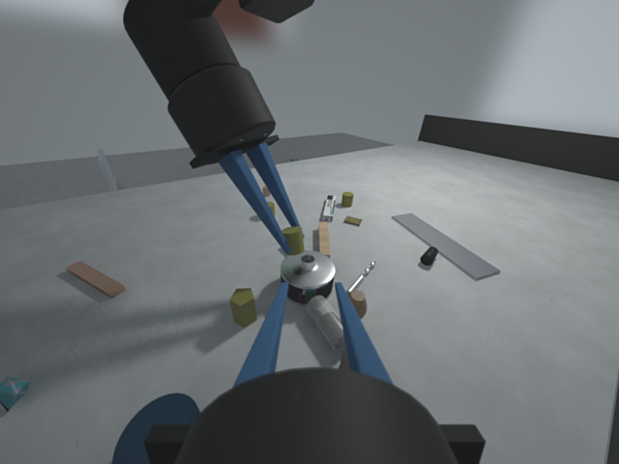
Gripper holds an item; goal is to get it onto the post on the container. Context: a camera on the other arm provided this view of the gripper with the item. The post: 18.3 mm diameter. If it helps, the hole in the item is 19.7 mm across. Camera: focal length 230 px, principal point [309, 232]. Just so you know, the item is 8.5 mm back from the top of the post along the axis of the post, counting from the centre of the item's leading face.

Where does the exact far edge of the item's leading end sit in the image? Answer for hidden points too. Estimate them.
[295, 247]
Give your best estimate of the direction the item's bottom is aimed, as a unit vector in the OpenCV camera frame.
[0.12, 0.94, 0.33]
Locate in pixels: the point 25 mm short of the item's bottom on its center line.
[291, 230]
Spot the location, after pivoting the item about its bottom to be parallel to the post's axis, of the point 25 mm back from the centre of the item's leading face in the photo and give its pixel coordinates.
[294, 232]
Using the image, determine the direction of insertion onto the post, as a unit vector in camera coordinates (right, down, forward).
[-0.04, 0.84, 0.54]
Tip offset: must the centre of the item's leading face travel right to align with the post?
Yes
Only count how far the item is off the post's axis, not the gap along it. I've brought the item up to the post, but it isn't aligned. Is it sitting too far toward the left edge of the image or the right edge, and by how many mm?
The left edge, 15 mm
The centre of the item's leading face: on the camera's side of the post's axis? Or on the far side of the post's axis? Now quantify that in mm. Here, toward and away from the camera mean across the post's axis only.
Far side, 2 mm
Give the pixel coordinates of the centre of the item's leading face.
[294, 251]
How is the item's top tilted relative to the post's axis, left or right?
Left
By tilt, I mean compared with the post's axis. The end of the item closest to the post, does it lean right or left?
It leans right.
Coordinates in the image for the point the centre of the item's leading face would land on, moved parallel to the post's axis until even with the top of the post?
[294, 257]
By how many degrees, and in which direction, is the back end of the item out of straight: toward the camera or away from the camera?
13°, away from the camera
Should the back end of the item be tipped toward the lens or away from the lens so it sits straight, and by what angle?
Toward the lens, 13°
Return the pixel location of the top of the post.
[308, 258]
